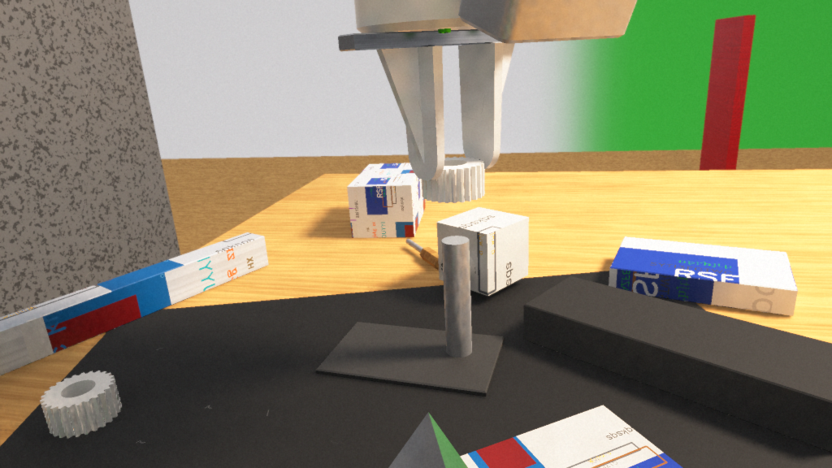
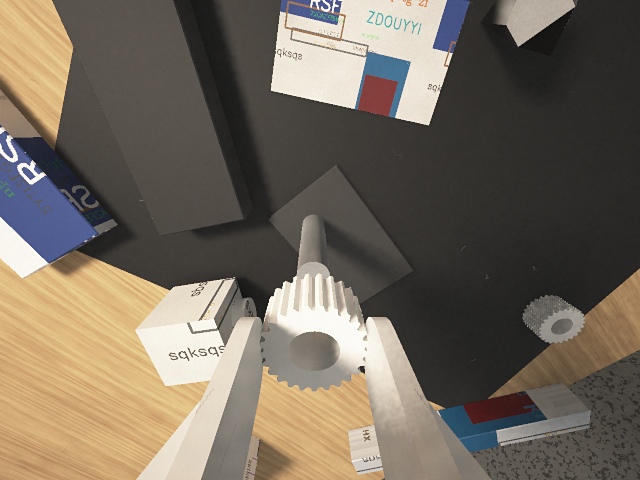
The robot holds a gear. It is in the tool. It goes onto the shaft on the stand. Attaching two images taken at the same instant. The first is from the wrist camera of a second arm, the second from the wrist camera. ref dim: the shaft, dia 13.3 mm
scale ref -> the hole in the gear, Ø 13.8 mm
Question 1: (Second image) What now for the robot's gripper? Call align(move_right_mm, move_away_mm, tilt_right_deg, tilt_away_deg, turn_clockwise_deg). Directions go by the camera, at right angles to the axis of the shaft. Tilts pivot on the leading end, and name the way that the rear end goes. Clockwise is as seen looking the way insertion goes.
align(-0.2, 0.0, 0, 0, 0)
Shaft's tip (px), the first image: (455, 240)
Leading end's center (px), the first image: (453, 194)
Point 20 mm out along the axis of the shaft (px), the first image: (453, 200)
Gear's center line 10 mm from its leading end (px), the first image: (452, 174)
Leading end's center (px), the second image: (313, 314)
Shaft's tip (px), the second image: (313, 276)
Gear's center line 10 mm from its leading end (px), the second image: (313, 337)
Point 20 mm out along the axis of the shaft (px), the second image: (313, 308)
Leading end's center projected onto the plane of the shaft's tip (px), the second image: (313, 276)
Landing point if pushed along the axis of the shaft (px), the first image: (455, 240)
